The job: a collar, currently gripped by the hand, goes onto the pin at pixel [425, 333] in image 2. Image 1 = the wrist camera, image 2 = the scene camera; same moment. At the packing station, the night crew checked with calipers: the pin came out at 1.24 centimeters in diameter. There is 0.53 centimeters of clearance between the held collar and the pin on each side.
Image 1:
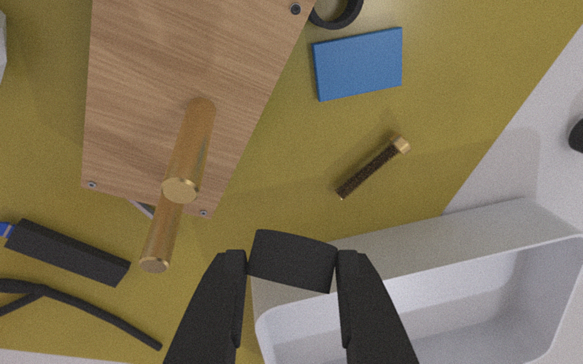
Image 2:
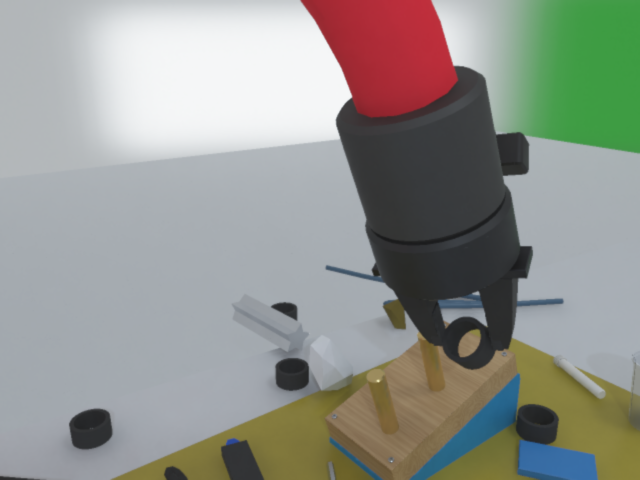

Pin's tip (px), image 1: (179, 192)
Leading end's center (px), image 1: (296, 239)
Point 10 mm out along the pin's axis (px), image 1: (173, 216)
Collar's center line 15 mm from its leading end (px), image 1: (287, 282)
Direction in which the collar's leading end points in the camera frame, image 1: [0.23, -0.94, 0.26]
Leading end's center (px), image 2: (474, 347)
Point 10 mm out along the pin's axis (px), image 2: (423, 321)
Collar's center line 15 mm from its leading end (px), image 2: (463, 339)
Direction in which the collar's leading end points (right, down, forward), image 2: [0.64, 0.45, 0.63]
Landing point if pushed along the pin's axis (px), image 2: (476, 356)
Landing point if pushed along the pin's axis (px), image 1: (295, 221)

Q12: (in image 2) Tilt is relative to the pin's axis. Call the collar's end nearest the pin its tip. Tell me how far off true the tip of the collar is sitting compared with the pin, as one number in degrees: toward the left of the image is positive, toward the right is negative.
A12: -25°

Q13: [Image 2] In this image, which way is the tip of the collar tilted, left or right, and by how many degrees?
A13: Right, 25 degrees

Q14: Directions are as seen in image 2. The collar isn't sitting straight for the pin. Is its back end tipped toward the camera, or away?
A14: Toward

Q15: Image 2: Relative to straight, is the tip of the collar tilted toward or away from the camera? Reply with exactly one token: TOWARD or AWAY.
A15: AWAY

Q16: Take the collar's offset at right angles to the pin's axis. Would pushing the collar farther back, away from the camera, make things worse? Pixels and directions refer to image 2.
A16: No
